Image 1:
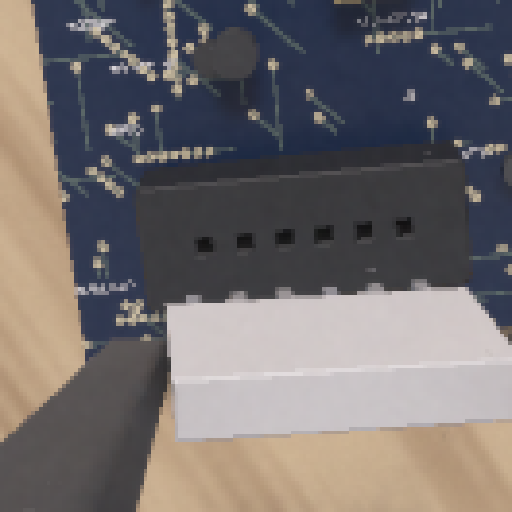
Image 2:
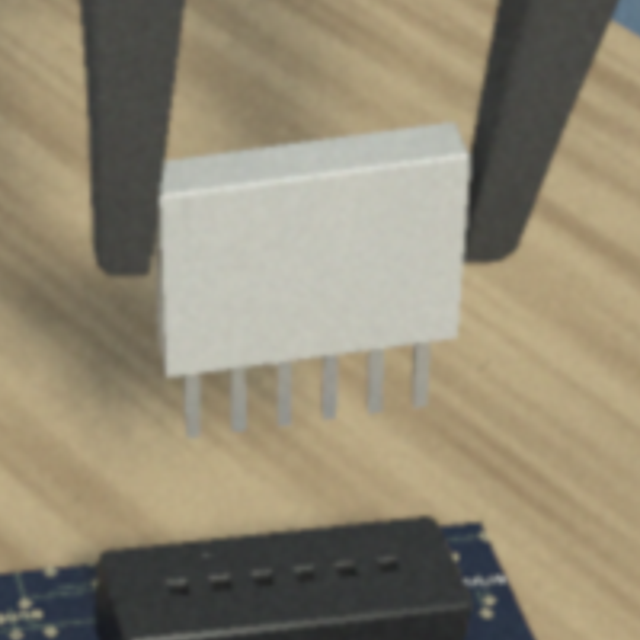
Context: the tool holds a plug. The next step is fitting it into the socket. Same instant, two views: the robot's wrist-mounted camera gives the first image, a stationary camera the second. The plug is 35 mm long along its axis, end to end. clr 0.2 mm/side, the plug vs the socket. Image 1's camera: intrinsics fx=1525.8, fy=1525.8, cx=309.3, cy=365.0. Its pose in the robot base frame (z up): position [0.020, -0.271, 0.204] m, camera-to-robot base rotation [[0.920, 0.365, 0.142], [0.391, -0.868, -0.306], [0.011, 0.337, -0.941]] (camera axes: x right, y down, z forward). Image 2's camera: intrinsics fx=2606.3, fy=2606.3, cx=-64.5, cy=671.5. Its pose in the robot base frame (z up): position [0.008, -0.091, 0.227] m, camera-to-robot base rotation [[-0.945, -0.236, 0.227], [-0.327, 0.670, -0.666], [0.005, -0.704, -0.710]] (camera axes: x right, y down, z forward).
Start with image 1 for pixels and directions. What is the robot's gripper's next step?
Tilt the plug's back end 6° to the left, pivoting on its leading end. Twist it 4° anticlockwise, as seen from its back end. Then guide it straight in.
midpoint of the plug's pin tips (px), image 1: (306, 294)
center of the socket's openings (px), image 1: (304, 237)
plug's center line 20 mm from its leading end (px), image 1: (328, 349)
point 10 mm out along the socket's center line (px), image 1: (305, 259)
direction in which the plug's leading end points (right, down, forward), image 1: [-0.11, -0.32, 0.94]
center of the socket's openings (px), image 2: (284, 576)
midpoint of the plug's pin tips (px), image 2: (305, 418)
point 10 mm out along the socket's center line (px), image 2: (293, 512)
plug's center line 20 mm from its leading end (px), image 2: (307, 275)
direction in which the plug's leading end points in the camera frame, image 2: [0.09, 0.68, 0.73]
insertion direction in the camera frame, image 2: [0.00, 0.70, 0.71]
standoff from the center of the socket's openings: 24 mm
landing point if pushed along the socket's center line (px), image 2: (284, 575)
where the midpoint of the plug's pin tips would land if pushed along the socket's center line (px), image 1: (304, 238)
